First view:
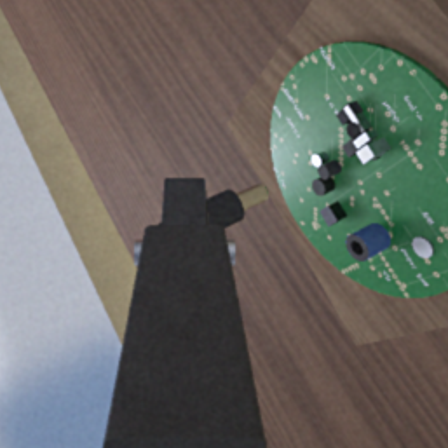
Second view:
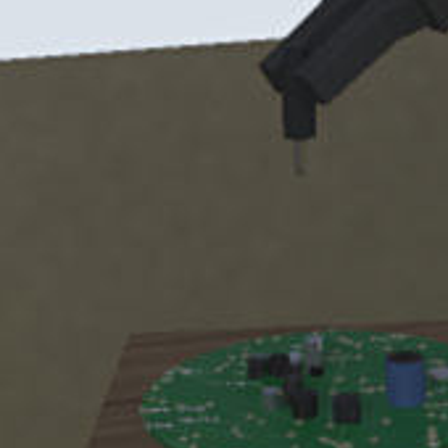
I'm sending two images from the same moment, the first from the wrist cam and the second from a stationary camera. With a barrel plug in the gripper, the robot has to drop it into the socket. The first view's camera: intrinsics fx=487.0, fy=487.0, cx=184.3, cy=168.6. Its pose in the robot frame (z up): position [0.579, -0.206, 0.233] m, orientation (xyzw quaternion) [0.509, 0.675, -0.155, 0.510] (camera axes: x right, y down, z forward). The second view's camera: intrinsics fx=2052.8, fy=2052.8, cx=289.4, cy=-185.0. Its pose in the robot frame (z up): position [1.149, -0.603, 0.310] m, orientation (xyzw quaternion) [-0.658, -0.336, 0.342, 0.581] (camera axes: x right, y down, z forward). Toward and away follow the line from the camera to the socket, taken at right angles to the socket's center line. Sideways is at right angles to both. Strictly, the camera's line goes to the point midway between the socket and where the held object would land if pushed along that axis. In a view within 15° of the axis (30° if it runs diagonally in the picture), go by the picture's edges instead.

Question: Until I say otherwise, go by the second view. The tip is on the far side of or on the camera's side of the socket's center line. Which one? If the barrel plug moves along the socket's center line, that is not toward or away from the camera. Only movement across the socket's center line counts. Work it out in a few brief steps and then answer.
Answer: The second view: tip at (301, 172), socket at (404, 357)
The first view: tip at (264, 191), socket at (356, 248)
Let g be the gap along the axis, d the offset away from the second view's camera, and s the offset to the right in the second view
s ≈ -25.7 mm
In the second view it looks 52.3 mm out along the axis: 0.94 g + 0.34 d + 0.01 s = 52.3
In the first view it looks 13.6 mm out along the axis: 0.77 g - 0.63 d - 0.01 s = 13.6
Solving: g = 44.1 mm, d = 32.7 mm
Final answer: far side
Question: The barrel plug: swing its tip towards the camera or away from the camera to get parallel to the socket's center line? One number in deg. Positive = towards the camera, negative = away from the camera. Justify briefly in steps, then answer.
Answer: If it were straight, the barrel plug would be seen about 75° from end-on
It's seen about 73° from end-on
Its tail end leans 75 - 73 = 2° towards the camera, so its tip points away from the camera
Final answer: 2
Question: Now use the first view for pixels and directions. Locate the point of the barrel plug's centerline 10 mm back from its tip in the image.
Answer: (236, 203)
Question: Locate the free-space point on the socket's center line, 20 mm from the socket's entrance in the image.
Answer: (317, 269)
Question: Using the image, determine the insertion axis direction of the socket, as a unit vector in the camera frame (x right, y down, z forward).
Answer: [0.85, -0.31, 0.43]
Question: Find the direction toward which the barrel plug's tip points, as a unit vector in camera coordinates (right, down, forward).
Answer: [0.85, -0.34, 0.41]
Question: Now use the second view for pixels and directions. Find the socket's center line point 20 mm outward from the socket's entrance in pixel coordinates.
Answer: (400, 286)
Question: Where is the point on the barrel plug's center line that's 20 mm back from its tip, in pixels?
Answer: (298, 104)
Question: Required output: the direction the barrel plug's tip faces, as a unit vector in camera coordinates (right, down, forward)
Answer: [0.04, 0.99, 0.12]
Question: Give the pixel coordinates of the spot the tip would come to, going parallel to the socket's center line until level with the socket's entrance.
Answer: (310, 322)
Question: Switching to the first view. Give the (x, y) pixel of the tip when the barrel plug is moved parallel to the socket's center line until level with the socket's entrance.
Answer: (367, 147)
